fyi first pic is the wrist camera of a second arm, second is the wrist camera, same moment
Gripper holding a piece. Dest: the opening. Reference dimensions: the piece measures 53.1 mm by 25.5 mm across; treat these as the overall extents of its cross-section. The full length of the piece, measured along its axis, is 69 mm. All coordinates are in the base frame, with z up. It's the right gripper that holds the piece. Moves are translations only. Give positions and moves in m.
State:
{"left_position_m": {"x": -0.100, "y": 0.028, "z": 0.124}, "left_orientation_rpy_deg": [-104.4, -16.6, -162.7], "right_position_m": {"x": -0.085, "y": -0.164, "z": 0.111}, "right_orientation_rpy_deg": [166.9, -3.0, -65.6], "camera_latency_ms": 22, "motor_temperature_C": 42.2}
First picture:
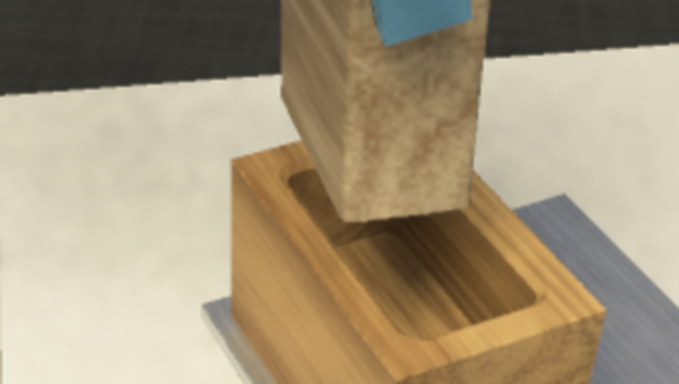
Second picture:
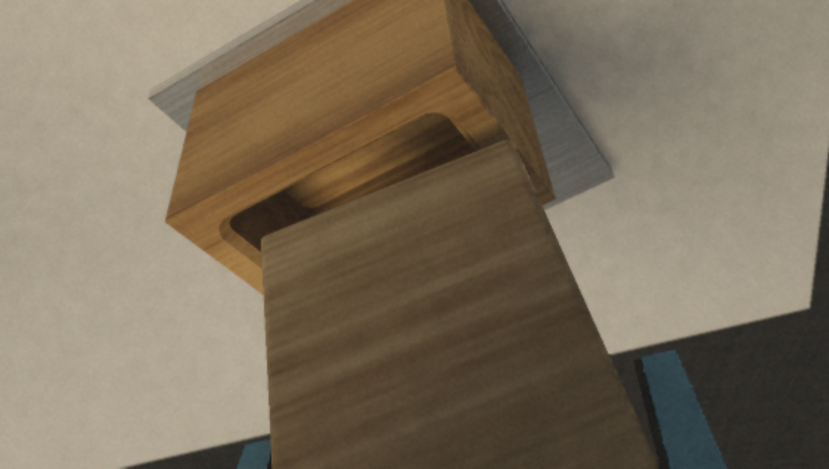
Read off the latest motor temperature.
42.2 C
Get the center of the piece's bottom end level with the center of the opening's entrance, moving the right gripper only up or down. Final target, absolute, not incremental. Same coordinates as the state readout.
{"x": -0.085, "y": -0.164, "z": 0.098}
